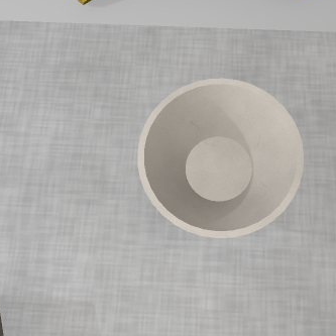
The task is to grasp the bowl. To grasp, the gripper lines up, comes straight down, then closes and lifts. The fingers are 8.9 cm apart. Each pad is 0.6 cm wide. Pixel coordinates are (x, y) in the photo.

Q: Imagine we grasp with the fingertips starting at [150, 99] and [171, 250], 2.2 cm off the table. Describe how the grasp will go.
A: It slips out as the fingers close.
